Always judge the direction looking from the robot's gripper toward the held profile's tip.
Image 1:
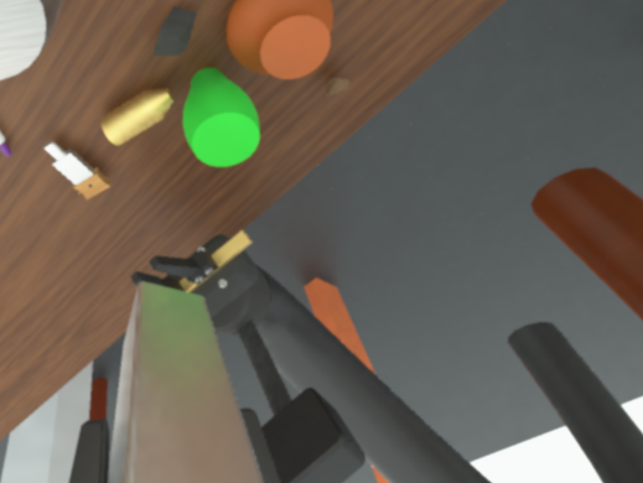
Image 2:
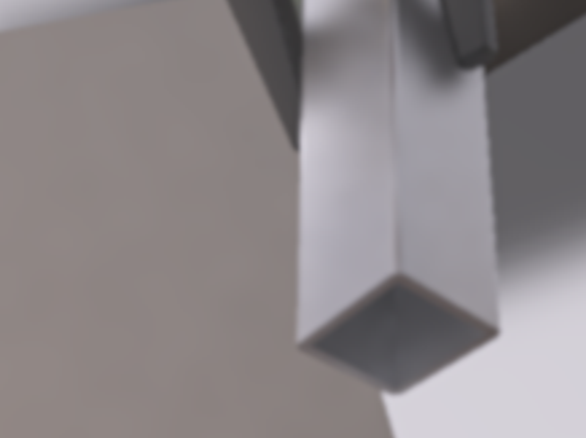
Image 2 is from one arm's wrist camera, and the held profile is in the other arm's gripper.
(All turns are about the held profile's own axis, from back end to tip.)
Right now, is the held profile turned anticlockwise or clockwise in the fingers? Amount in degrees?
18° clockwise
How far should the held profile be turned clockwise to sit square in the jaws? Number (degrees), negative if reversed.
-18
